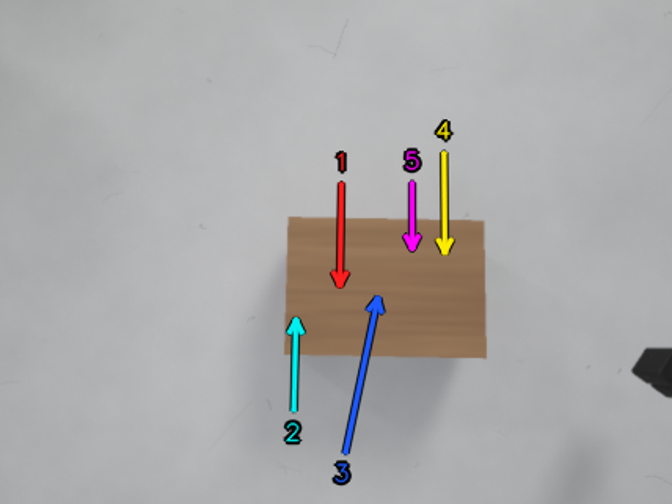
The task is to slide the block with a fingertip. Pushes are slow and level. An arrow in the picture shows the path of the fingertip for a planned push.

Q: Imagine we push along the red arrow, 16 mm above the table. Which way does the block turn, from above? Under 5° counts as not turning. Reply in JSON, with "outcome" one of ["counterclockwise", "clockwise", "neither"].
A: {"outcome": "counterclockwise"}
